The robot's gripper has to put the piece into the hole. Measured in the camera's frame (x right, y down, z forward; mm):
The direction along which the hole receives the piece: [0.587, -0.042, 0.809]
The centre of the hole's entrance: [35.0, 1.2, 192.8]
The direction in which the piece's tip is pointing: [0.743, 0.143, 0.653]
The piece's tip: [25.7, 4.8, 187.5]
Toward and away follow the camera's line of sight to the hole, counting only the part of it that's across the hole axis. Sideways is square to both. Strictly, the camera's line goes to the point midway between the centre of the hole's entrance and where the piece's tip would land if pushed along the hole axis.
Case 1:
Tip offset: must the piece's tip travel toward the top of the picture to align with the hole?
Yes
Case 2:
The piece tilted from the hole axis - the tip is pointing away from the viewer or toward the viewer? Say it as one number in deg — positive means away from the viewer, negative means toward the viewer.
-12
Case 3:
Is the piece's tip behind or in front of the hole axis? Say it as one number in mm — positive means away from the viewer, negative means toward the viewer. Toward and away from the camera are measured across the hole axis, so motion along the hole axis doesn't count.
5
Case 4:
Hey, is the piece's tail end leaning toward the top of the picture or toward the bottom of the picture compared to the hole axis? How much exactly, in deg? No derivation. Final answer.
Up, 12°
